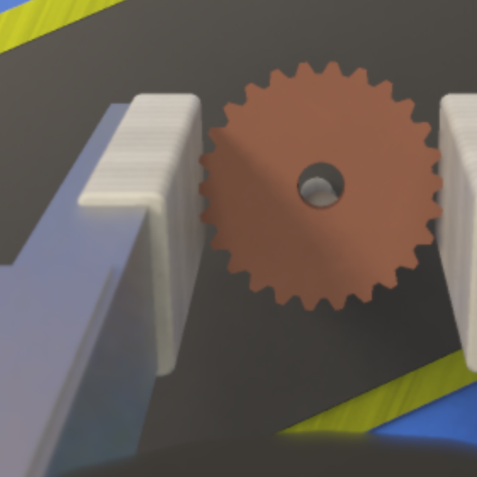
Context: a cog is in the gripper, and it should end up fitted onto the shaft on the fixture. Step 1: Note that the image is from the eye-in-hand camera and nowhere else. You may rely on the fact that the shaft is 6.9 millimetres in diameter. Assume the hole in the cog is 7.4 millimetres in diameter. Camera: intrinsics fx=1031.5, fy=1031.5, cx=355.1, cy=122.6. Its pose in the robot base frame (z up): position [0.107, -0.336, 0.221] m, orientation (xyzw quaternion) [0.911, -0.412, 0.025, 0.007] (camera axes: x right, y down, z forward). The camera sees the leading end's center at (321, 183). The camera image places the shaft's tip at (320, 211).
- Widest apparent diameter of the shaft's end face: 42 px
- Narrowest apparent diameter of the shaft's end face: 42 px
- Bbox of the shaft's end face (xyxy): [299, 190, 341, 232]
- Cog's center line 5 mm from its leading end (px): (321, 184)
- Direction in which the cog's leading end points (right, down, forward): [-0.03, 0.01, 1.00]
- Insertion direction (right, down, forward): [-0.05, 0.01, 1.00]
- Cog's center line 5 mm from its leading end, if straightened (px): (321, 184)
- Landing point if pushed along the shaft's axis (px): (321, 183)
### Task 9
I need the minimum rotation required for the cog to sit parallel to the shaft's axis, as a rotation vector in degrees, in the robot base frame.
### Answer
[1, 1, 0]
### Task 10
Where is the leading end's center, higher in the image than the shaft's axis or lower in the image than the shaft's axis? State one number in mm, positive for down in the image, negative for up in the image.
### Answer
-4.6
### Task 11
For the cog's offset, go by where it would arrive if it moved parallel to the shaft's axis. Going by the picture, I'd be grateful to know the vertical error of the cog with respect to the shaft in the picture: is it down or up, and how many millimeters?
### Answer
Up, 4.6 mm
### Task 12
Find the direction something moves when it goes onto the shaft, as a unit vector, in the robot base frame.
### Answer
[0.00, 0.00, -1.00]
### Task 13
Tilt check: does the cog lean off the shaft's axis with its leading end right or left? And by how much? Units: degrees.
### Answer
Right, 1°
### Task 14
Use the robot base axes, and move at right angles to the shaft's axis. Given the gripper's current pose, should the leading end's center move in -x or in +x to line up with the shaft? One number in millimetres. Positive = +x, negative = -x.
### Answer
-3.5
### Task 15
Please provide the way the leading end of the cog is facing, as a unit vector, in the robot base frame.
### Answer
[0.01, -0.01, -1.00]
